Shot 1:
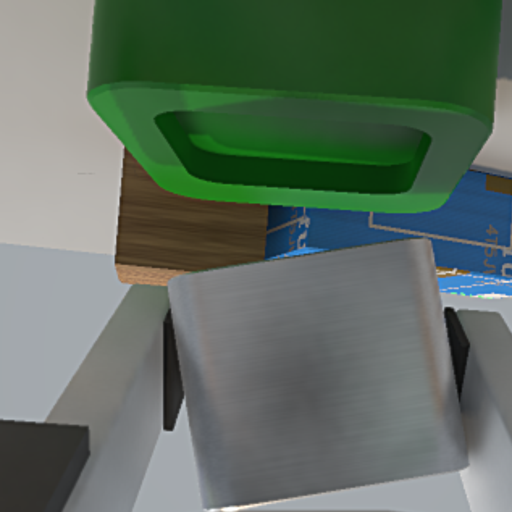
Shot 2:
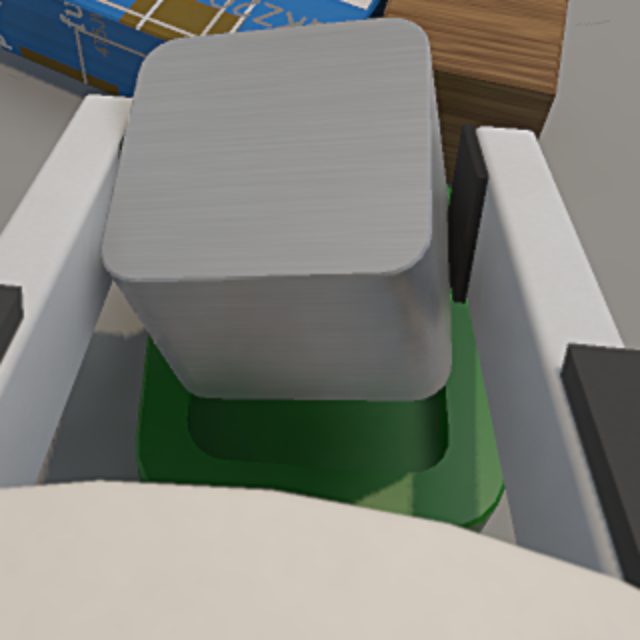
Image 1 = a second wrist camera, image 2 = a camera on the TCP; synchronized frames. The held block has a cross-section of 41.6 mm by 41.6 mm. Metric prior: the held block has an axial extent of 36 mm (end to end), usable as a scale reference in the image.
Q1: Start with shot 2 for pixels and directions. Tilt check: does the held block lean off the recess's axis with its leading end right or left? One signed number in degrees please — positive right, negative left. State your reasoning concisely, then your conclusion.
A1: Leading end at (315, 276)
30 mm back along its center line: (276, 165)
If it were straight, that would be at (329, 161)
The difference has a component of 52.2 px left
At about 7.44 px/mm, that's 52.2 / 7.44 = 7.0 mm
Its tail end leans asin(7.0 / 30) = 13° that way, so its leading end points right
So: 13
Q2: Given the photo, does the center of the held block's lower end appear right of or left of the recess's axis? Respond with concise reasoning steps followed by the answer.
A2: Leading end at (315, 276), recess at (317, 345)
Gap along the axis ≈ 19.9 mm
Pushed straight in, it lands at (307, 335)
Its miss has a component of 11.2 px left
Scale that way ≈ 5.78 px/mm
Offset = 11.2 / 5.78 = 1.9 mm
So: left
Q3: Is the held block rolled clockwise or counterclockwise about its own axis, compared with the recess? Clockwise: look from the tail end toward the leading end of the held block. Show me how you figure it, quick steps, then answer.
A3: Across its leading end, its midline runs from (190, 279) to (449, 273)
Matched to the recess, that would run from (189, 285) to (449, 267)
So it's rolled about 3° clockwise
So: clockwise
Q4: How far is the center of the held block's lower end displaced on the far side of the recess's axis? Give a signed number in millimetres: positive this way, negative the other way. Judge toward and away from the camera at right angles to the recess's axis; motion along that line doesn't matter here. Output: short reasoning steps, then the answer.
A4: Shot 2: leading end at (315, 276), recess at (317, 345)
Shot 1: leading end at (297, 275), recess at (296, 159)
Let g be the gap along the axis, d the offset away from shot 2's camera, and s the offset to the right in shot 2
s ≈ -1.9 mm
In shot 2 it looks 10.5 mm out along the axis: 0.46 g + 0.89 d + 0.01 s = 10.5
In shot 1 it looks 19.6 mm out along the axis: 0.96 g + 0.27 d - 0.01 s = 19.6
Solving: g = 20.0 mm, d = 1.5 mm
So: 1.5
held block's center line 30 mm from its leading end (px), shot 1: (325, 446)
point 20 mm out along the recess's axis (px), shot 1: (287, 273)
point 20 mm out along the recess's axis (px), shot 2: (326, 286)
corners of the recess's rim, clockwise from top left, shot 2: (203, 235), (434, 247), (452, 475), (183, 457)
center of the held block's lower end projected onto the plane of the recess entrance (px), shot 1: (306, 162)
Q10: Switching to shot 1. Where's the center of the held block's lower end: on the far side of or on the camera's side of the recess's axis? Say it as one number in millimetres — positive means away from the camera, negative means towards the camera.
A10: 1.6
